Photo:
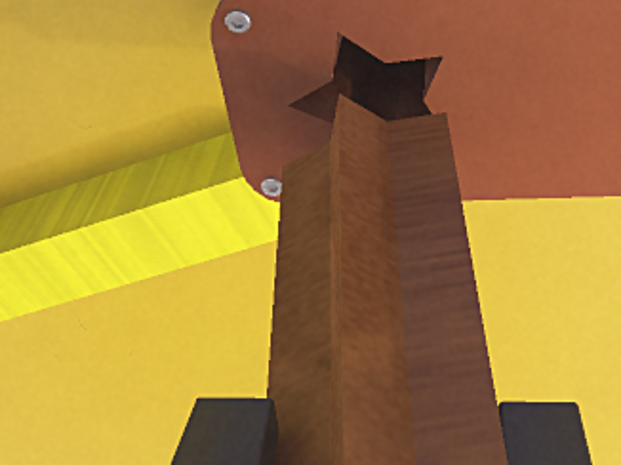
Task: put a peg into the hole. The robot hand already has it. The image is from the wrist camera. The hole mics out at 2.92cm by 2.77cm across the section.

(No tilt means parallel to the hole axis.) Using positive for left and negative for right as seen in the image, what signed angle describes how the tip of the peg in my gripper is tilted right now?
7.5°

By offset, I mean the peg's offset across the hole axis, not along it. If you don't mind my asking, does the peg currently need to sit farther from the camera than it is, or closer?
closer

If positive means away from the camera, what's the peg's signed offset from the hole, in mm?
+4.8 mm

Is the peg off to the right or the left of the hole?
It's off to the right.

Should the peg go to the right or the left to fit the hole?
It should go to the left.

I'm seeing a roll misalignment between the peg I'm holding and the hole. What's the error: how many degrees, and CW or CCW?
2.6° CW

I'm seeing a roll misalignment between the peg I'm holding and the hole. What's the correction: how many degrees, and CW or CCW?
2.6° CCW
